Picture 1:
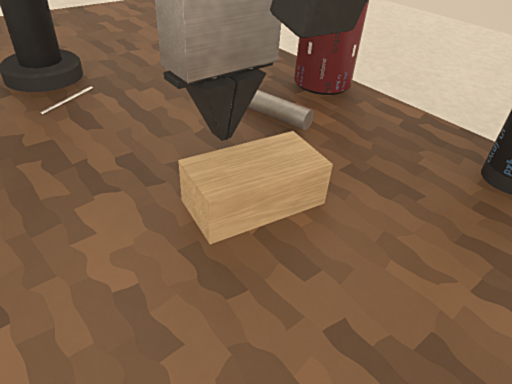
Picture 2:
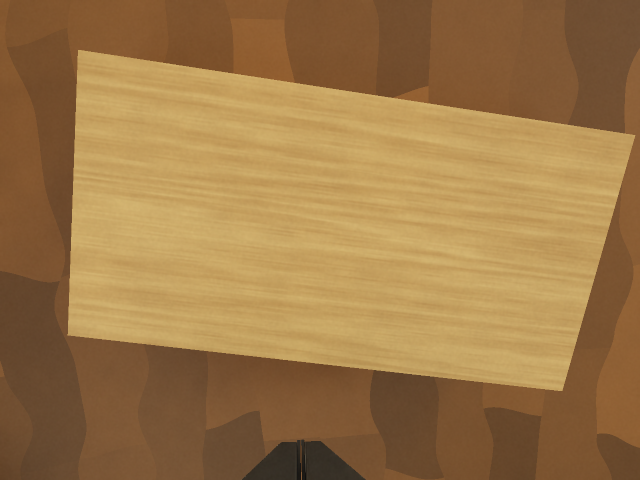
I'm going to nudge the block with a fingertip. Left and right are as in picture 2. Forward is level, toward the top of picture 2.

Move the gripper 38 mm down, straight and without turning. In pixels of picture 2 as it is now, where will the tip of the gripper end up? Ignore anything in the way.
(299, 386)

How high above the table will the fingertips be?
-9 mm

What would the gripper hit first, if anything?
The table

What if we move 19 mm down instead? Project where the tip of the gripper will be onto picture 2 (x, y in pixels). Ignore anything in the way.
(300, 423)
